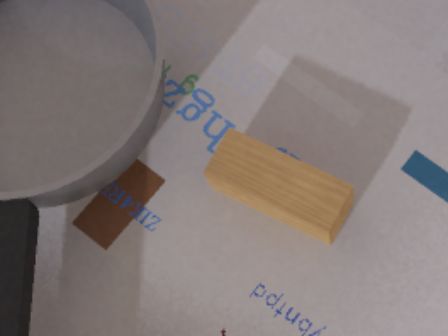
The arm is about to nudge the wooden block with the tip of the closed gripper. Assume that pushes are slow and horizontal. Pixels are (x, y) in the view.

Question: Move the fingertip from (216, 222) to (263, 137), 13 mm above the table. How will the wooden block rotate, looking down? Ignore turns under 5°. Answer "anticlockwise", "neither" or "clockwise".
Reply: clockwise

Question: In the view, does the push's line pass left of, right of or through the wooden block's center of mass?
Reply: Left of it

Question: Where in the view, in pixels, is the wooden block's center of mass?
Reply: (280, 186)

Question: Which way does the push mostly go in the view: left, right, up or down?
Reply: up
